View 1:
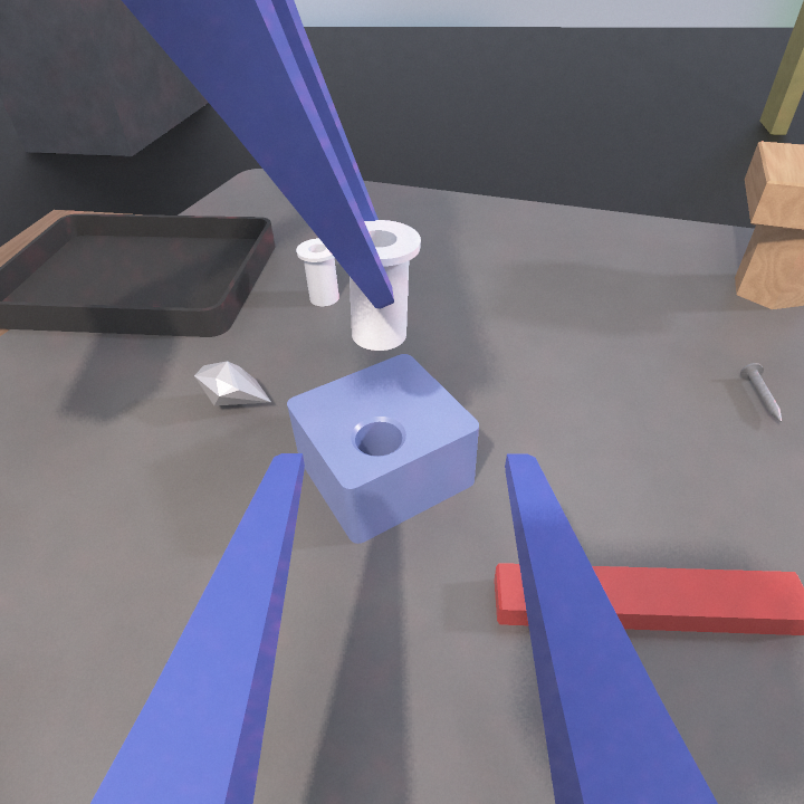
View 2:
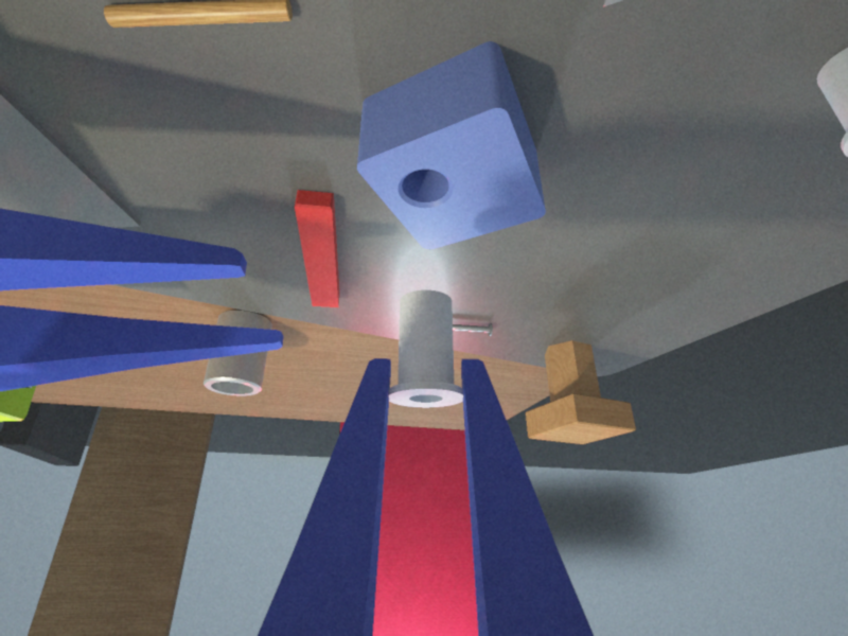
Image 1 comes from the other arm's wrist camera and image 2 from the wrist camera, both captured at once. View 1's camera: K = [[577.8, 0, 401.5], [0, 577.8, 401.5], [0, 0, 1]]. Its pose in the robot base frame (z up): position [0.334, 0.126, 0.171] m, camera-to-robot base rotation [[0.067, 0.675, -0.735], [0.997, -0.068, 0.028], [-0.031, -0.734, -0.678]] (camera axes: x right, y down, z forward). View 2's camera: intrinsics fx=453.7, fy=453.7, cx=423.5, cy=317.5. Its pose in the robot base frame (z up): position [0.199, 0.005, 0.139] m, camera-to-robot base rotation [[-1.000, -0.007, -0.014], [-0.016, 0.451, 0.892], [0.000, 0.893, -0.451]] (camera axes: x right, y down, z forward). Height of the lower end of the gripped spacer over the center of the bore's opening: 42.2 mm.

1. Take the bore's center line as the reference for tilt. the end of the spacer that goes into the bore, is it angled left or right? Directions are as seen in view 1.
left
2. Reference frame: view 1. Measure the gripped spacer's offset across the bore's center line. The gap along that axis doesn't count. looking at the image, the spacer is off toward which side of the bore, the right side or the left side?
the right side
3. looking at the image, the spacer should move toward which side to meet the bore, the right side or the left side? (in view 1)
the left side
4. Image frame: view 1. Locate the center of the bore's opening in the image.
x=378, y=435
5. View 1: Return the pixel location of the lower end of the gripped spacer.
x=379, y=333
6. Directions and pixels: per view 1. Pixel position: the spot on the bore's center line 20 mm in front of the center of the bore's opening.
x=374, y=391
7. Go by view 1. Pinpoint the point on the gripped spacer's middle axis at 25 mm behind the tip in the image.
x=378, y=255
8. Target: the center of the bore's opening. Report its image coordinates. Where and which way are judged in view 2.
x=425, y=189
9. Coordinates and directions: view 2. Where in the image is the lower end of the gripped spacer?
x=425, y=301
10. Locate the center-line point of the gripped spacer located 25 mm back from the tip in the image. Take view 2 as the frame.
x=426, y=381
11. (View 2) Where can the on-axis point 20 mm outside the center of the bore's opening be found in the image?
x=425, y=237
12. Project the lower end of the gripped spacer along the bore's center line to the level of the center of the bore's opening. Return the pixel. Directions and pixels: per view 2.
x=425, y=194
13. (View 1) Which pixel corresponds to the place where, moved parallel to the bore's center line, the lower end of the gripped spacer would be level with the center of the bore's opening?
x=386, y=434
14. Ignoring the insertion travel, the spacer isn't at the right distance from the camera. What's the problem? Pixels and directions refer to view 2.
It's too far from the camera.
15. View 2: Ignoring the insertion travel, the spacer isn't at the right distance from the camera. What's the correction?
Bring it closer to the camera.
